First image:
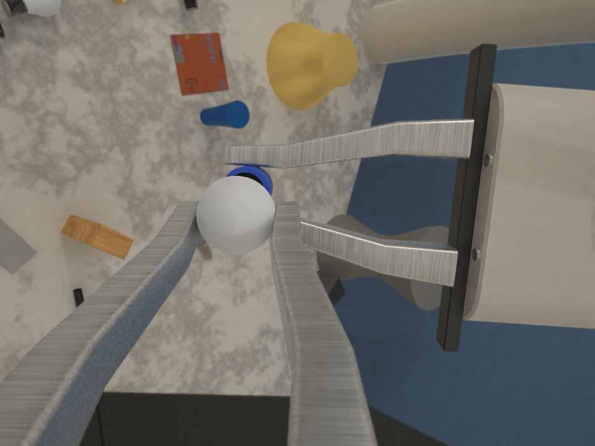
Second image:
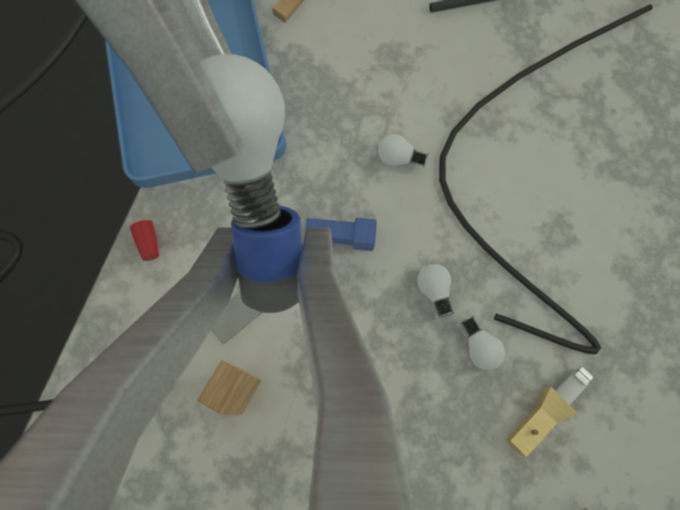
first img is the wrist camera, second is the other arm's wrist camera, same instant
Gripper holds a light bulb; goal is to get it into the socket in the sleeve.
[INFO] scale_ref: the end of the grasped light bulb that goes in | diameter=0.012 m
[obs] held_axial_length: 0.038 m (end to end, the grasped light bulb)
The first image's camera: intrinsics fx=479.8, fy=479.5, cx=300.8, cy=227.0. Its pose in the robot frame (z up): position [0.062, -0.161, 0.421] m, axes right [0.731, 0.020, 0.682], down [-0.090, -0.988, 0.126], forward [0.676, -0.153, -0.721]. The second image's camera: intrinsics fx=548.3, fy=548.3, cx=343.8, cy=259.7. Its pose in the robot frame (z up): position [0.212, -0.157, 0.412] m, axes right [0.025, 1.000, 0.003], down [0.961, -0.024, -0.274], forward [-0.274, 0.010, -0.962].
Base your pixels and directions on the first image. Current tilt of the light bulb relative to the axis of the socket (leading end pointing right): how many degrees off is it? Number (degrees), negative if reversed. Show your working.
Leading end at [248, 196]
30 mm back along its center line: [234, 218]
If it were straight, that would be at [237, 205]
The difference has a component of 3.8 px left
At about 3.4 px/mm, that's 3.8 / 3.4 = 1.1 mm
Its back end leans asin(1.1 / 30) = 2° that way, so its leading end points right
Answer: 2
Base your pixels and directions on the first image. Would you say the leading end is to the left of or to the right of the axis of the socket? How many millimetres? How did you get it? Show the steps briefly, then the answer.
Leading end at [248, 196], socket at [245, 191]
Gap along the axis ≈ 1.1 mm
Pushed straight in, it lands at [248, 196]
Its miss has a component of 3.3 px right
Scale that way ≈ 2.8 px/mm
Offset = 3.3 / 2.8 = 1.2 mm
Answer: 1.2 mm right
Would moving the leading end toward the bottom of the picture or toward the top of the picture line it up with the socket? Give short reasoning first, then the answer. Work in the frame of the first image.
Leading end at [248, 196], socket at [245, 191]
Gap along the axis ≈ 1.1 mm
Pushed straight in, it lands at [248, 196]
Its miss has a component of 5.3 px toward the bottom of the picture
Scale that way ≈ 2.8 px/mm
Offset = 5.3 / 2.8 = 1.9 mm
Answer: Up
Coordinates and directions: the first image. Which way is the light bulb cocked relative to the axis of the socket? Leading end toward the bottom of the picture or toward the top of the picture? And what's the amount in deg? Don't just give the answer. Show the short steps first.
Leading end at [248, 196]
30 mm back along its center line: [234, 218]
If it were straight, that would be at [237, 205]
The difference has a component of 12.8 px toward the bottom of the picture
At about 3.37 px/mm, that's 12.8 / 3.37 = 3.8 mm
Its back end leans asin(3.8 / 30) = 7° that way, so its leading end points toward the top of the picture
Answer: 7° up
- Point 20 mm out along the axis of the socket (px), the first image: [238, 196]
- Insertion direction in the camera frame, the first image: [0.00, -0.15, 0.99]
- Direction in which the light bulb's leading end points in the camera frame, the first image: [0.03, -0.28, 0.96]
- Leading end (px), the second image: [257, 217]
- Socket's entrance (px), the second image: [265, 219]
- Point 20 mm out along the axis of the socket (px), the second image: [257, 141]
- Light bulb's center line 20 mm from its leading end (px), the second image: [238, 138]
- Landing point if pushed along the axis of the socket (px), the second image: [257, 221]
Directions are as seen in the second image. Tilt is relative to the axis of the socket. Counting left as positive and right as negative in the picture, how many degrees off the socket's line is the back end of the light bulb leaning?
7°
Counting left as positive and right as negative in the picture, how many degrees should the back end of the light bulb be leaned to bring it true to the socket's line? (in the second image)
-7°
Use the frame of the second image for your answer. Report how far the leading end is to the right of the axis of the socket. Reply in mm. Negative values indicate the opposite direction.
-2.0
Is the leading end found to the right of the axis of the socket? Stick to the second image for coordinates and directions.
No
